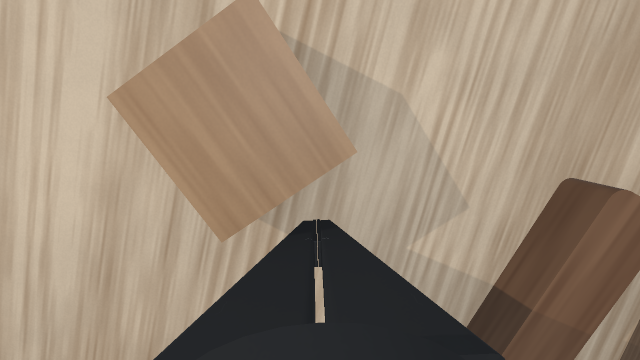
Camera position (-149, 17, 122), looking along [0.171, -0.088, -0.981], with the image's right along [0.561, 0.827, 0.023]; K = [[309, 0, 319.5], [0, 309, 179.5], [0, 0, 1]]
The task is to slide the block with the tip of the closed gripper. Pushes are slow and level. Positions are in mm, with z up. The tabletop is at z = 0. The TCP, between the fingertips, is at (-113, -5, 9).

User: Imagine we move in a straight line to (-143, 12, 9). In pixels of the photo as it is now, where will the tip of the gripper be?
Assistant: (309, 142)

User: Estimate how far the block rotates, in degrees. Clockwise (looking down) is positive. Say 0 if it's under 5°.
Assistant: -14
